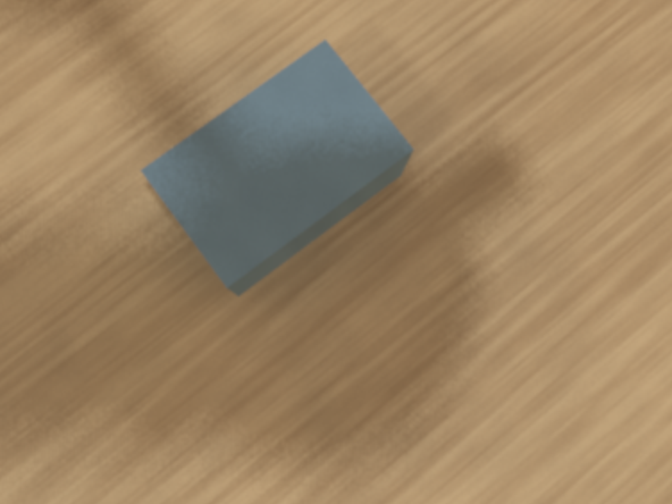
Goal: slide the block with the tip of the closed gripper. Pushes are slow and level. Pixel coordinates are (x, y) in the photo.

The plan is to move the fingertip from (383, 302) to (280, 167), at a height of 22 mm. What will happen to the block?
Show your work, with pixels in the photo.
In the photo, it goes mostly up.
The center of mass is at (280, 173). Projected to the push's height, it's at (278, 165).
The push's line passes through the center of mass.
Pushing up, through the center of mass, slides it with almost no turn.
Answer: It slides along with almost no turn.
